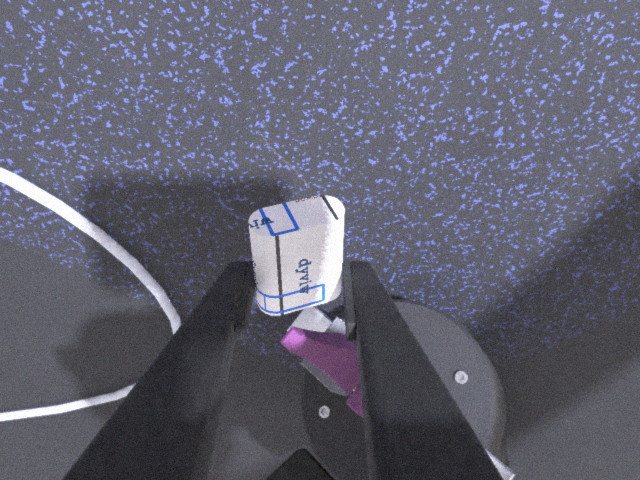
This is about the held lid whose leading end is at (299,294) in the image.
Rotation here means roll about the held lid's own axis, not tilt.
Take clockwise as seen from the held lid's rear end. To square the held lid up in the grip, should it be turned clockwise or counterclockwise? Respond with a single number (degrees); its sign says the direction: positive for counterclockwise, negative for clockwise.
-21
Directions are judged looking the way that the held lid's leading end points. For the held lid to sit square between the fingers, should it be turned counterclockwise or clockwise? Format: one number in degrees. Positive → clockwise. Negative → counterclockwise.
21
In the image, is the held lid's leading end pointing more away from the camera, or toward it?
away
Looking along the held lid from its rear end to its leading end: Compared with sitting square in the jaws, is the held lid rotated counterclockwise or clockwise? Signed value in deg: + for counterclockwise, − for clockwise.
21
